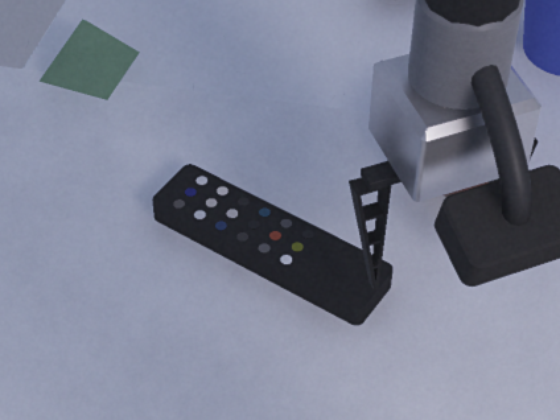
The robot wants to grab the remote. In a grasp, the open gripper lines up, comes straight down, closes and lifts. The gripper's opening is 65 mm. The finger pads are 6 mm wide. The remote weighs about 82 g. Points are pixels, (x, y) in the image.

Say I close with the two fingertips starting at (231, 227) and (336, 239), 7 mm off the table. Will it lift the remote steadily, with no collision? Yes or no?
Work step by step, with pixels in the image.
Way in: a finger hits the remote at (230, 222).
Answer: No
